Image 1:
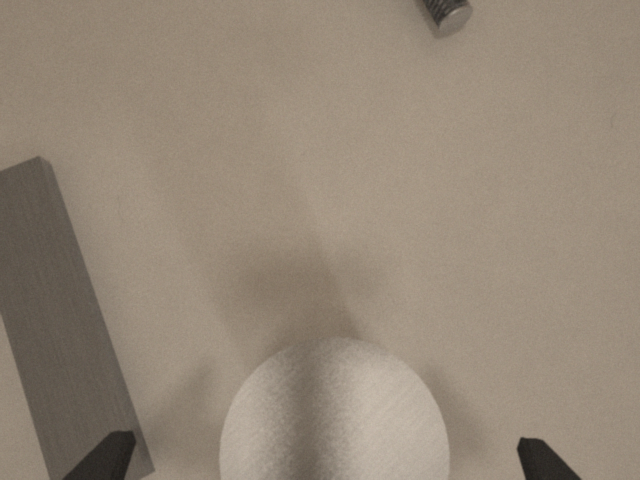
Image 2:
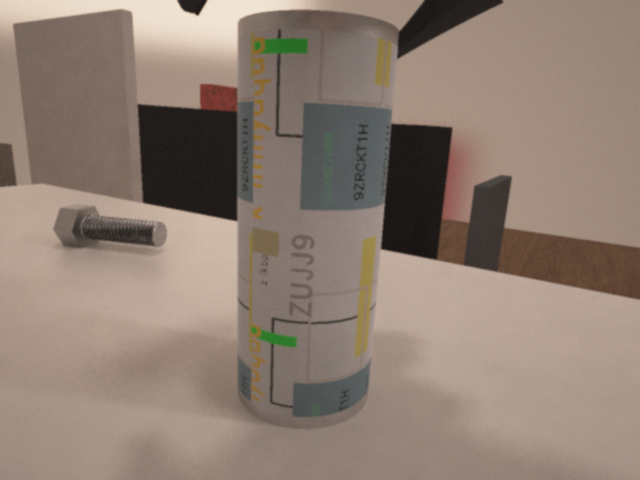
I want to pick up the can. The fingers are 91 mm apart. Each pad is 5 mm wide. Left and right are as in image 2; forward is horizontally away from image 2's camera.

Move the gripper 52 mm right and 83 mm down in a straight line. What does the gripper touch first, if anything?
Nothing
